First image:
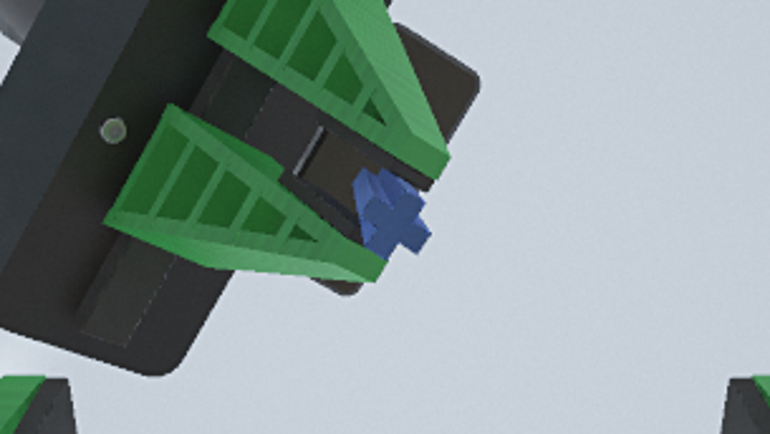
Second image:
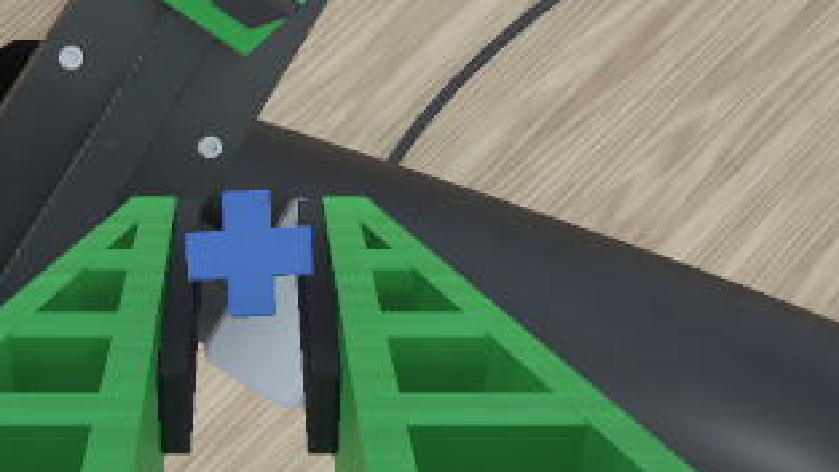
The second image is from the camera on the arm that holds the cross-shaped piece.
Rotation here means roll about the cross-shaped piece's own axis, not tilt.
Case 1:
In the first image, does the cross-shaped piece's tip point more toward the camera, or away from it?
toward
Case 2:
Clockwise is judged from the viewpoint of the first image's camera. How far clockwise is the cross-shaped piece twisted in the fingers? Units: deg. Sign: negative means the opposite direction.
3
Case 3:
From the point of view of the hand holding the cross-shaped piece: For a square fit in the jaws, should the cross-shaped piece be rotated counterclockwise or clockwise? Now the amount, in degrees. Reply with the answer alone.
clockwise, 3°
